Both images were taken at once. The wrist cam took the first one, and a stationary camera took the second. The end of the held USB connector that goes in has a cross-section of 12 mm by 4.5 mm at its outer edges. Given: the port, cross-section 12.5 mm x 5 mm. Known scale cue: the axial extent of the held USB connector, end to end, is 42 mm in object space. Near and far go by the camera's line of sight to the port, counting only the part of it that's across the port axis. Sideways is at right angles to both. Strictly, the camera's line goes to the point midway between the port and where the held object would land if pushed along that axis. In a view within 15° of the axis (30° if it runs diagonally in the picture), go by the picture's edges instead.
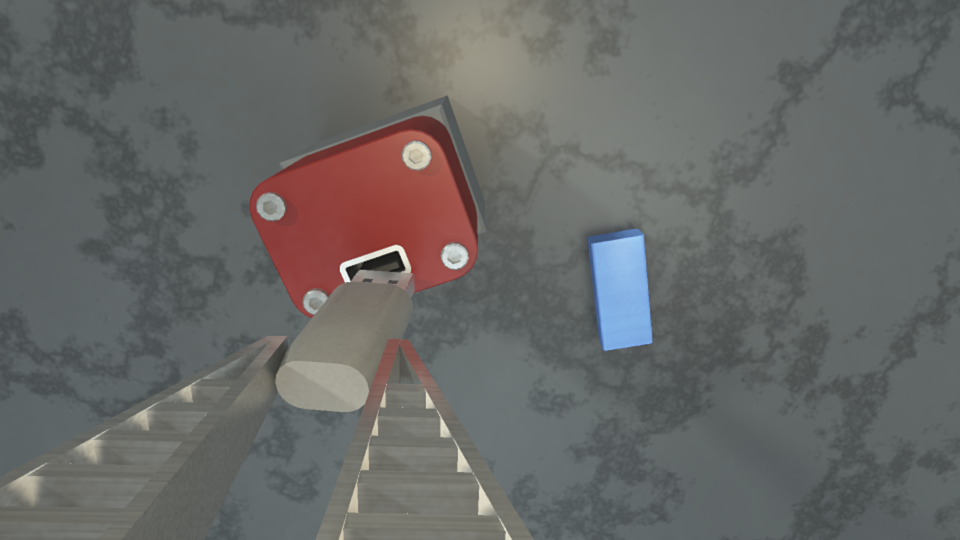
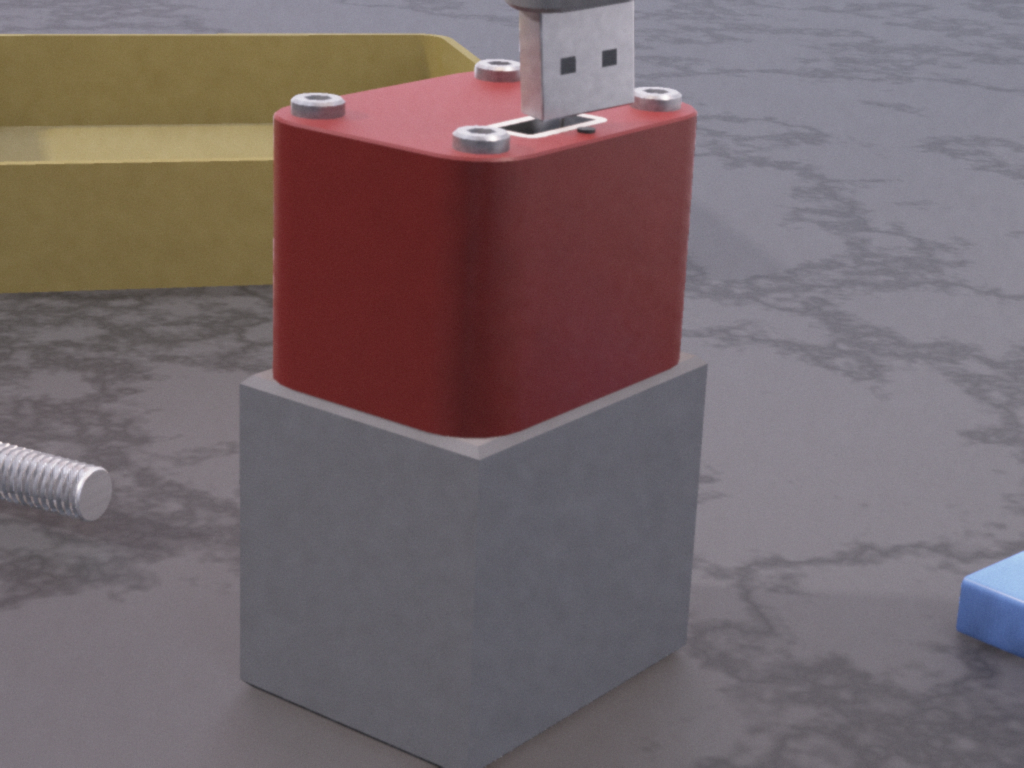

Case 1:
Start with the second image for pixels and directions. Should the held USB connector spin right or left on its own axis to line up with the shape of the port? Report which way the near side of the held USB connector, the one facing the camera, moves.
Right

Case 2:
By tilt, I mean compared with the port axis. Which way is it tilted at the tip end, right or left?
right

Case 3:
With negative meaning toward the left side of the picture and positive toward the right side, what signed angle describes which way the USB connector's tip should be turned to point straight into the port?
-4°

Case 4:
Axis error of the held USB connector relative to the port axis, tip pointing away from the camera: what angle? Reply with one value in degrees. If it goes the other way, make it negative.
+5

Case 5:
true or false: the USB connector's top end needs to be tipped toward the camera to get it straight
false
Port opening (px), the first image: (375, 269)
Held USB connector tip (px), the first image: (386, 280)
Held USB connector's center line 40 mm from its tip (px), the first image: (326, 379)
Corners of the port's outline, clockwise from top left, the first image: (344, 267), (398, 249), (406, 270), (353, 288)
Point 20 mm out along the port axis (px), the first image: (359, 304)
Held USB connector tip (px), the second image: (578, 108)
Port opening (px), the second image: (546, 124)
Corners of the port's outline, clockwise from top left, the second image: (493, 128), (562, 112), (598, 119), (530, 136)
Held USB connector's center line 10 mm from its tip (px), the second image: (576, 17)
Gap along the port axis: 1.9 mm
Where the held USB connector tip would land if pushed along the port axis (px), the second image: (577, 125)
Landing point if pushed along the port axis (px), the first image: (388, 277)

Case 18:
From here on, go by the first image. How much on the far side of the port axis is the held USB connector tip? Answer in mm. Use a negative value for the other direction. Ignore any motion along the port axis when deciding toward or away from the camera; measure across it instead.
+0.8

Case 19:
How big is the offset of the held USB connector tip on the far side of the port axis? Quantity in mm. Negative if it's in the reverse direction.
+0.8
